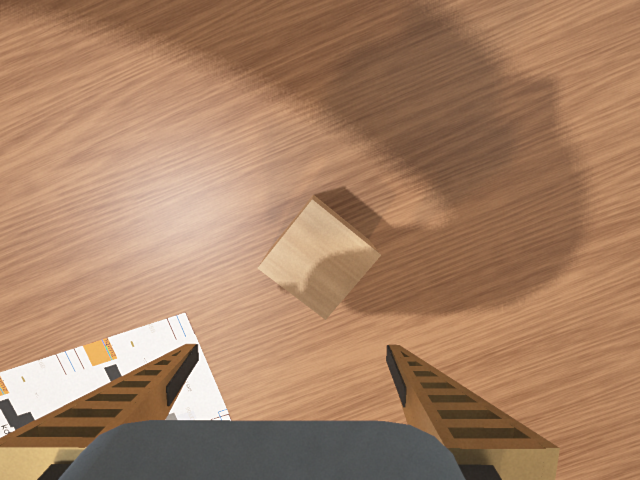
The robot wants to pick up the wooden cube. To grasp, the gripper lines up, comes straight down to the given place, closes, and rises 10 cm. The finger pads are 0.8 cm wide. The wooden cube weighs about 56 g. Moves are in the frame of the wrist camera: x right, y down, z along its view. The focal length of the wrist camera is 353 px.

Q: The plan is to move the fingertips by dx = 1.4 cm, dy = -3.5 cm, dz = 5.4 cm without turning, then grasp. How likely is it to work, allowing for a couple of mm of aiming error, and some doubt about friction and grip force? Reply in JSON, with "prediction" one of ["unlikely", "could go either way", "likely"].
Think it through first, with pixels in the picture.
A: Open fingertips: (253, 262) and (392, 263)
Their height above the table: 2.0 cm
Way in: clear.
The fingers overlap it by 2.6 cm from their tips.
Width at the pads: 5.8 cm
Once gripped, the pads press on it about 15° from head-on.
Weight: about 56 g
Center of mass: (318, 252), 0.8 cm horizontally from the middle of where it's gripped
The pads can hold that.
Answer: {"prediction": "likely"}
